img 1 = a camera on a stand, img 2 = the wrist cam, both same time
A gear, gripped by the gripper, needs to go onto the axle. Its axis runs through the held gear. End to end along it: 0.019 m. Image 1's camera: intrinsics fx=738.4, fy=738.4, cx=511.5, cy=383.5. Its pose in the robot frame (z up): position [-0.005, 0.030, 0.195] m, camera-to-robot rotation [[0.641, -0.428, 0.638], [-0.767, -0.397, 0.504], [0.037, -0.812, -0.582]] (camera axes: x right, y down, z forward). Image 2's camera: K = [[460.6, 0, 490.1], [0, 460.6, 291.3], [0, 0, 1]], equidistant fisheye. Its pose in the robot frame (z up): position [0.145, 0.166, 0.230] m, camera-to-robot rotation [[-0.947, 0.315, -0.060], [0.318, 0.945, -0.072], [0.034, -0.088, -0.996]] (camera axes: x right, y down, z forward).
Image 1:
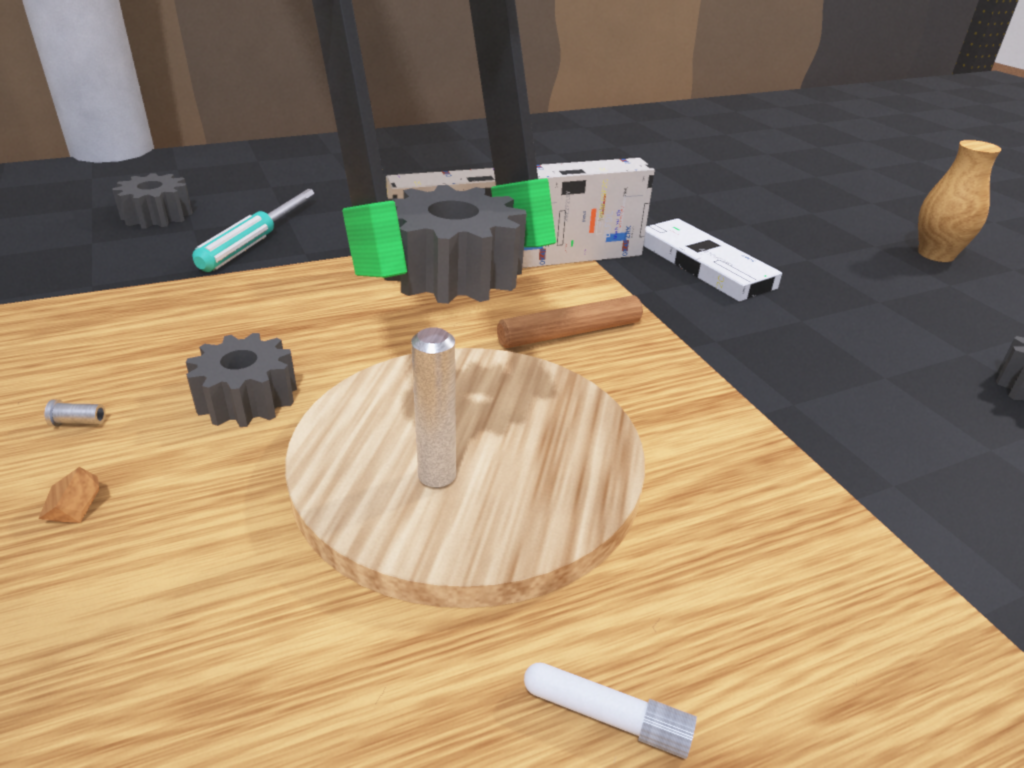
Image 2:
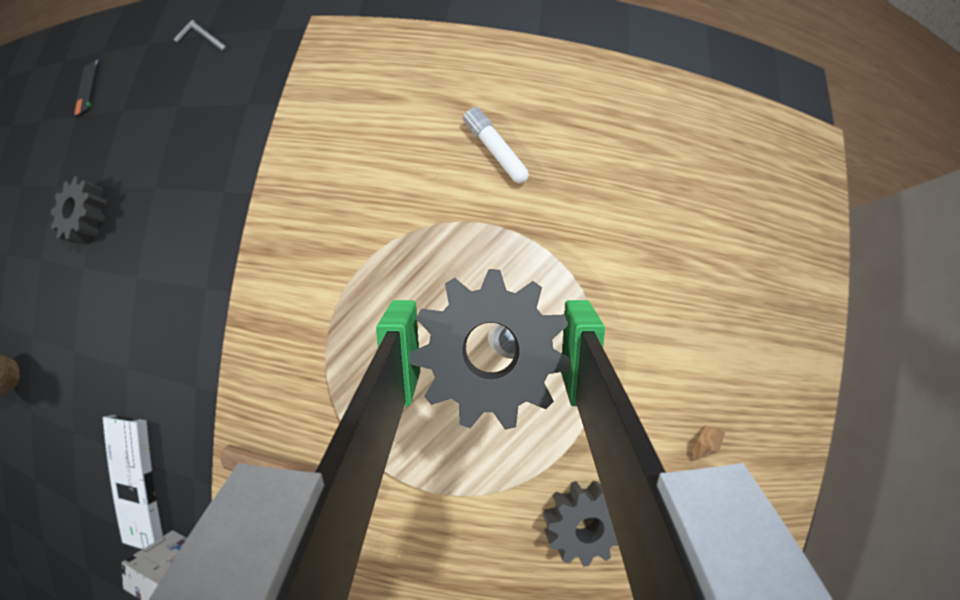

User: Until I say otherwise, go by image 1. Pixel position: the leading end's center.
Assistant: [452, 270]
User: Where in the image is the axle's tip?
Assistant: [433, 335]
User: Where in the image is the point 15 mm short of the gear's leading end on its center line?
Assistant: [453, 224]
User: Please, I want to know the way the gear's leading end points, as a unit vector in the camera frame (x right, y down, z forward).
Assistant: [-0.06, 0.83, 0.56]
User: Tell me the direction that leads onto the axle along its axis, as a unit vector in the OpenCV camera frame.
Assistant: [-0.04, 0.81, 0.58]
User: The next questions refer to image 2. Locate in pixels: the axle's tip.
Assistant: [512, 339]
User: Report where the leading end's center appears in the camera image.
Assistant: [490, 347]
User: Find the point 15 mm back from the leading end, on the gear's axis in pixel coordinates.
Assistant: [490, 349]
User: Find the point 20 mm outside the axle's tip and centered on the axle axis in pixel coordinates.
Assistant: [518, 340]
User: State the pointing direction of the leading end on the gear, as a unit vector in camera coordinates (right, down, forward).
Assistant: [0.00, 0.08, 1.00]
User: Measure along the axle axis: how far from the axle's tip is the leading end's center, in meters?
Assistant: 0.0196 m
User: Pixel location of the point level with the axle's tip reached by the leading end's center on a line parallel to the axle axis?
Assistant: [488, 345]
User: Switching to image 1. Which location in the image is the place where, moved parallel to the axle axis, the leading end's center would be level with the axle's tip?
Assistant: [453, 326]
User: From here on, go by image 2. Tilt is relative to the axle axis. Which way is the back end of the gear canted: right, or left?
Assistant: It's canted left.
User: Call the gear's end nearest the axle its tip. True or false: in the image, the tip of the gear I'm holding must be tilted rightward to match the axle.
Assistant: False
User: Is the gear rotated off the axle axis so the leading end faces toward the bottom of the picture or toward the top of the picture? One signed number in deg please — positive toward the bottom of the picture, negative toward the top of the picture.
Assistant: -1
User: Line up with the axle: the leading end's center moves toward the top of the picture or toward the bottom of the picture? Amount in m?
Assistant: up, 0.0021 m
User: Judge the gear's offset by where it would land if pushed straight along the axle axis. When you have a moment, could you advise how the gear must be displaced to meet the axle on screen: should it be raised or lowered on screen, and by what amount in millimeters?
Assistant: Raised, 2.1 mm
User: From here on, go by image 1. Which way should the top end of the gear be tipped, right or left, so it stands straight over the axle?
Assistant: It should be tipped left.
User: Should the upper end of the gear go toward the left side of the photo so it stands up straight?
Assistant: Yes
